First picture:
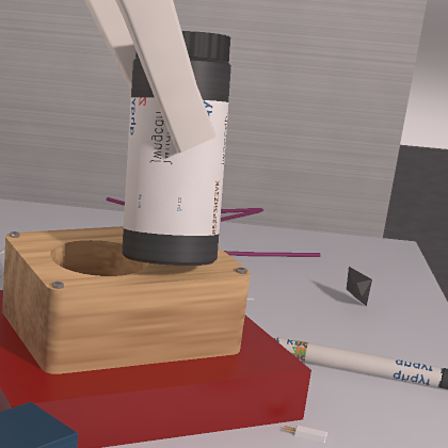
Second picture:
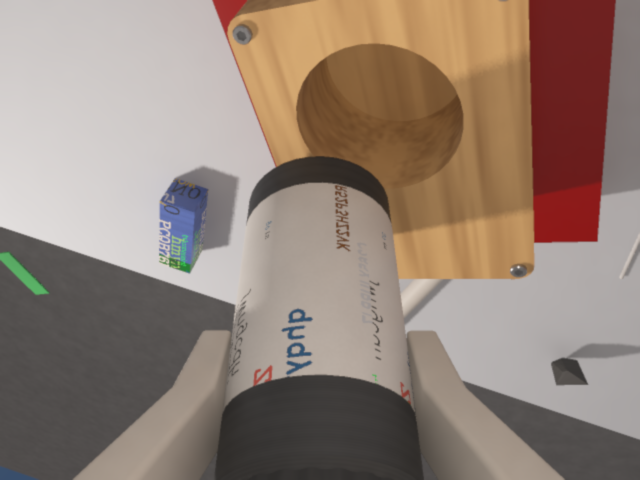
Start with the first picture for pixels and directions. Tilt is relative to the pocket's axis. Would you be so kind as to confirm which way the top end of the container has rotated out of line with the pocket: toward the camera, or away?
Away
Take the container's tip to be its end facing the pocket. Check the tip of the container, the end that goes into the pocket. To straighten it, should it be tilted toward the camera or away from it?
Away from it
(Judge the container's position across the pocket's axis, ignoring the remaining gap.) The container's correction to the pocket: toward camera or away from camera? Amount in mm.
Away from camera, 11.6 mm.
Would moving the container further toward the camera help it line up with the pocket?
No
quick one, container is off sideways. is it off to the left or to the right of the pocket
to the right
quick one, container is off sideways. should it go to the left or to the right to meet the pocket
to the left
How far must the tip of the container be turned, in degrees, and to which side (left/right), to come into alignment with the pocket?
2 degrees, left
